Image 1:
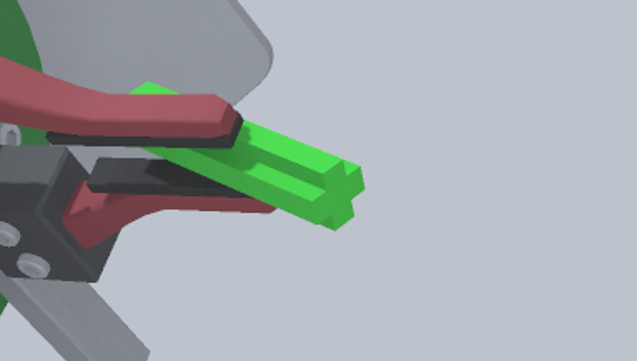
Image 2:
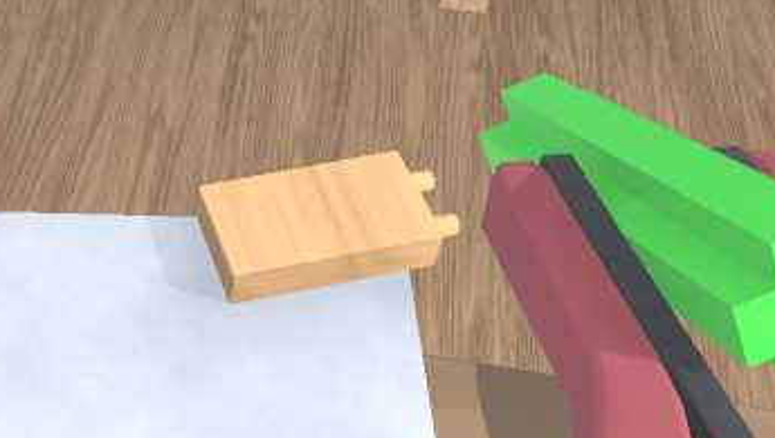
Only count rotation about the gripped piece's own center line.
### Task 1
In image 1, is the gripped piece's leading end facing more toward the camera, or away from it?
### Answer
Toward

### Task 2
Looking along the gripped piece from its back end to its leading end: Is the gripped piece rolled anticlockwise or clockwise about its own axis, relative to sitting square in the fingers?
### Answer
Anticlockwise

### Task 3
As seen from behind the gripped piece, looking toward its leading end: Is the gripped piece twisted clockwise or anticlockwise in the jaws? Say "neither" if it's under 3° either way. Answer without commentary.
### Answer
Anticlockwise

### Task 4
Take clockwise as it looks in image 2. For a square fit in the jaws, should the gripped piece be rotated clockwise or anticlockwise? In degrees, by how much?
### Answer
Clockwise, 21°

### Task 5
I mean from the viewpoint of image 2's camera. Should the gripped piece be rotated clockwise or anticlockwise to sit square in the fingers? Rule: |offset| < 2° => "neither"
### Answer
Clockwise
